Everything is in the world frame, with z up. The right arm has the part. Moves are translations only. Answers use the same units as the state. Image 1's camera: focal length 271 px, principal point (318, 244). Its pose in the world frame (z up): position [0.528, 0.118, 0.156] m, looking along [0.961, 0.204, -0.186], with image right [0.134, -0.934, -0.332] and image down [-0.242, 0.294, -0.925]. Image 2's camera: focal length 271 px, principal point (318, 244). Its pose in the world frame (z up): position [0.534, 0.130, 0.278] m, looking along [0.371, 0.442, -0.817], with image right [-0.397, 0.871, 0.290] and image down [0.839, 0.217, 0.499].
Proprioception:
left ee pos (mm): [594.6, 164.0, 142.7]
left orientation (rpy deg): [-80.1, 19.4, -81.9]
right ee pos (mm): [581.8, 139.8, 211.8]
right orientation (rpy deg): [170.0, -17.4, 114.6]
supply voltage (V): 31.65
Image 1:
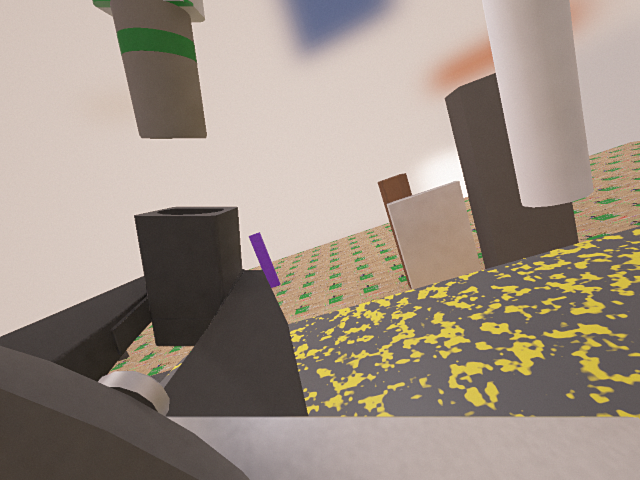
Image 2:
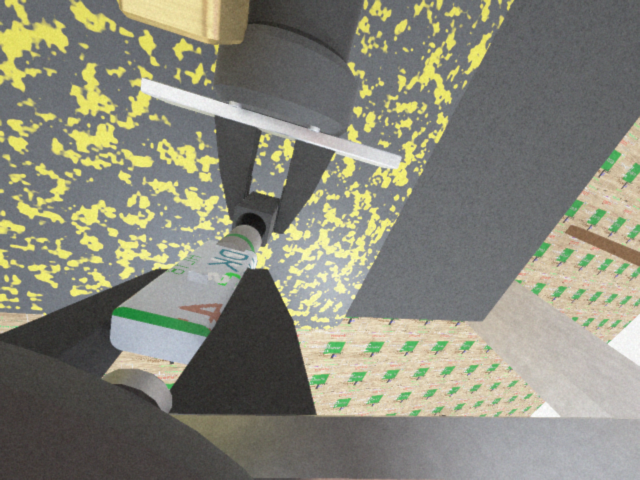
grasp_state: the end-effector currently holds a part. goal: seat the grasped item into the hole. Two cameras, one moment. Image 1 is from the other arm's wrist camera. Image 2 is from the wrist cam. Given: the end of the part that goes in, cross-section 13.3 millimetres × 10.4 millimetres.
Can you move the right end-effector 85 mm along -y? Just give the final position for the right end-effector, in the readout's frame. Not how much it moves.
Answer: [581.8, 54.8, 211.8]
